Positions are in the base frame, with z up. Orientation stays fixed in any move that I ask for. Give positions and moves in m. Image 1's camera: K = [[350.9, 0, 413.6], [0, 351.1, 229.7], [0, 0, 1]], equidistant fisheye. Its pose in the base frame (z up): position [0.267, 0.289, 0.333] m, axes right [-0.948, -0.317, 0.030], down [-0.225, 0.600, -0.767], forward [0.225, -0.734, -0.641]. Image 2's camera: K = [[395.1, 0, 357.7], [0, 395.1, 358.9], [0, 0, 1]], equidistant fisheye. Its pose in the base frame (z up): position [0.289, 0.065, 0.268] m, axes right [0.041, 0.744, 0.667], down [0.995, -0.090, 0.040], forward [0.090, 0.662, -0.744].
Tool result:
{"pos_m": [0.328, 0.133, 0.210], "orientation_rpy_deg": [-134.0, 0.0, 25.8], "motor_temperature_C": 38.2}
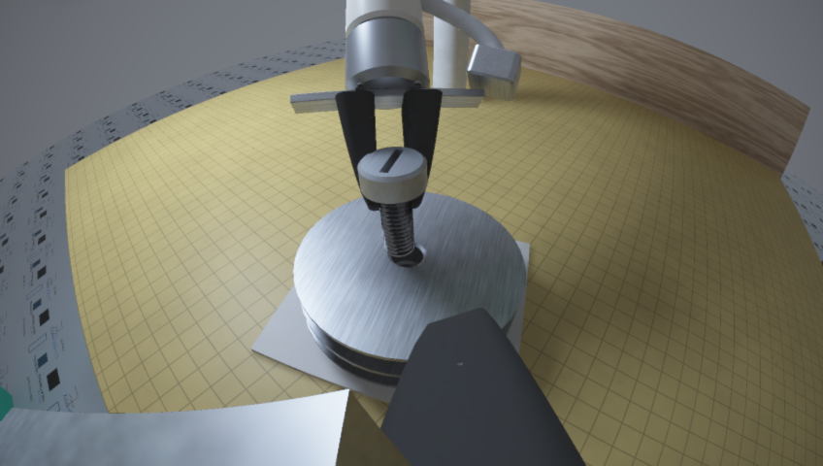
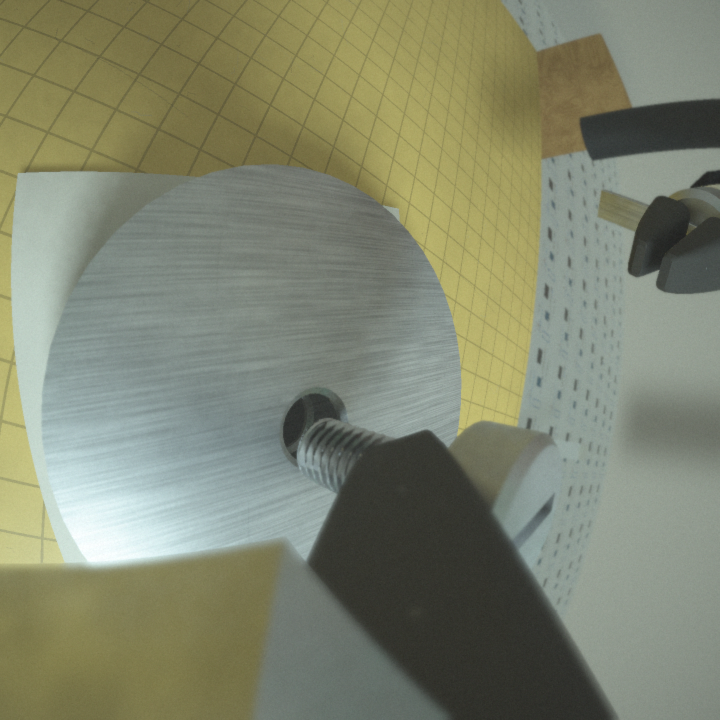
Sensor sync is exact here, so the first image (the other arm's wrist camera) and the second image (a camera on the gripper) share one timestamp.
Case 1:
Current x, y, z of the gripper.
[0.328, 0.133, 0.210]

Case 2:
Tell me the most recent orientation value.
[-134.0, 0.0, 25.8]
